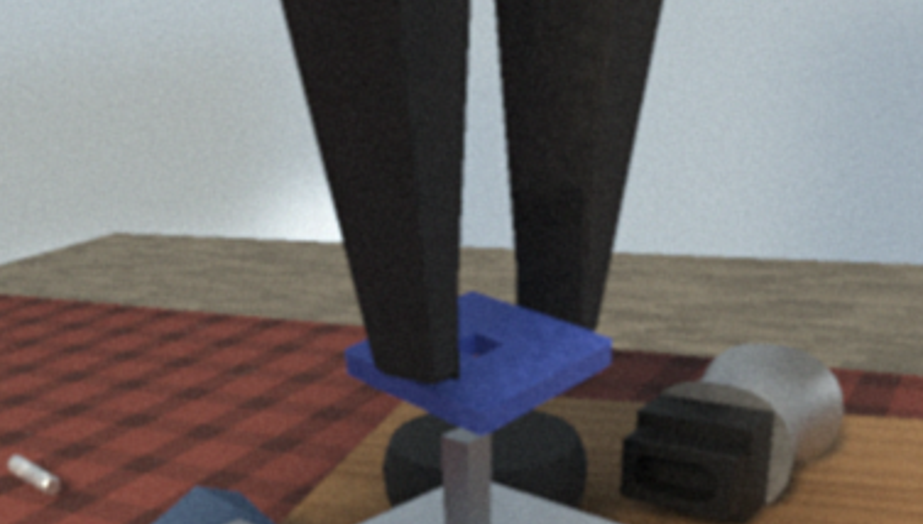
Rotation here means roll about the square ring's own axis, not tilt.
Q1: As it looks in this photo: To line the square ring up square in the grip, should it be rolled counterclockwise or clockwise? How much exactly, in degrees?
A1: counterclockwise, 0.7 degrees
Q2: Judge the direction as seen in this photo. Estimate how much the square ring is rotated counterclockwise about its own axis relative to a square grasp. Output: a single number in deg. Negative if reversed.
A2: -0.7
